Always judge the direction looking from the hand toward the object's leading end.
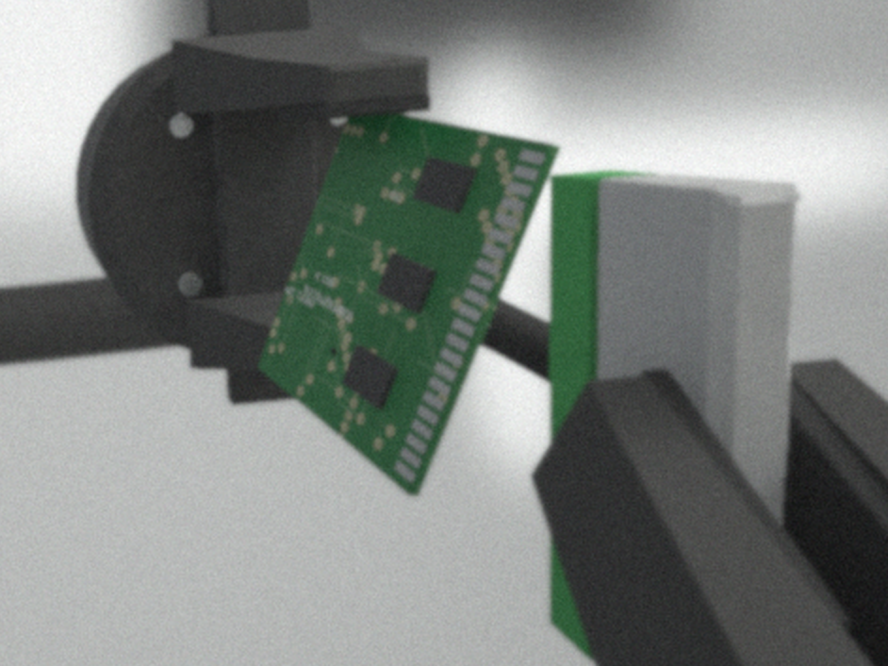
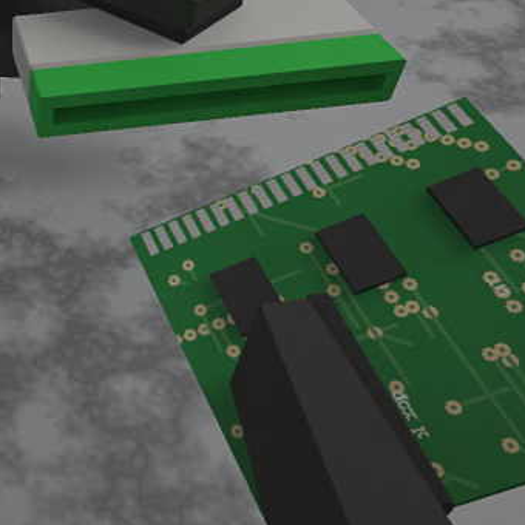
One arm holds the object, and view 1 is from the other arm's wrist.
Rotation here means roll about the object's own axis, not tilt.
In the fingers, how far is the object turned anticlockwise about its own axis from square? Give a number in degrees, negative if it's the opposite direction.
19.8

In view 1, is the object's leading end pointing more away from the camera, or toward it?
toward
